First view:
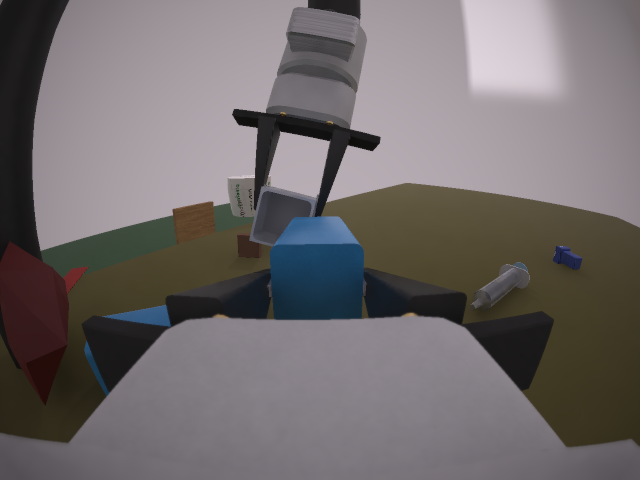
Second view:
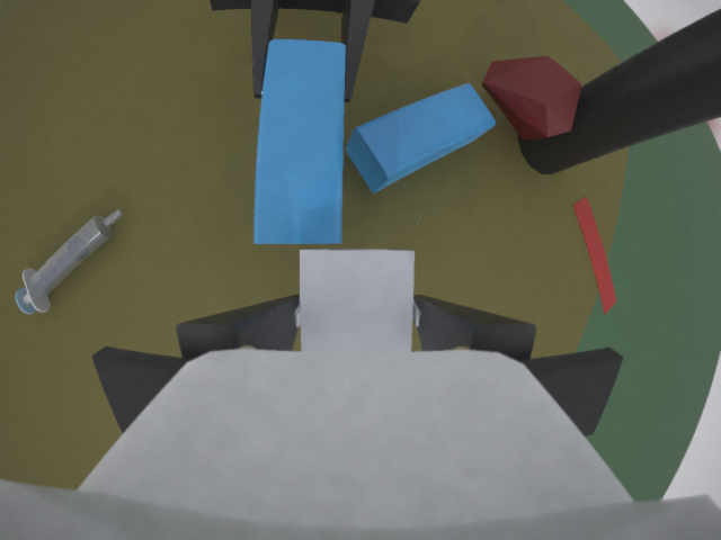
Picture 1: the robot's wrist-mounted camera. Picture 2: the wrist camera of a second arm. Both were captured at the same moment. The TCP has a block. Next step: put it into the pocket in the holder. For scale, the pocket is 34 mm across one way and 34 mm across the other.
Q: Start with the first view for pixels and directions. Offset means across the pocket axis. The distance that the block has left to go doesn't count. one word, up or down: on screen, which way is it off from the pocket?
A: down

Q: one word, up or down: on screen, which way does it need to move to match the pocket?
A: up

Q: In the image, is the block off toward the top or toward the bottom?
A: Bottom

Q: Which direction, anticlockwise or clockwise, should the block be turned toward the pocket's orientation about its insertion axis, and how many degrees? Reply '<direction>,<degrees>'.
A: clockwise,15.6

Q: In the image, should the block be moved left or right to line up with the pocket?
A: Left

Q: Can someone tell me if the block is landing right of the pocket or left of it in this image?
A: It's landing right of it.

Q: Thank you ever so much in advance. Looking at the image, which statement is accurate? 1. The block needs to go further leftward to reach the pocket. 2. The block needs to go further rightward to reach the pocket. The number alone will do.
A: 1
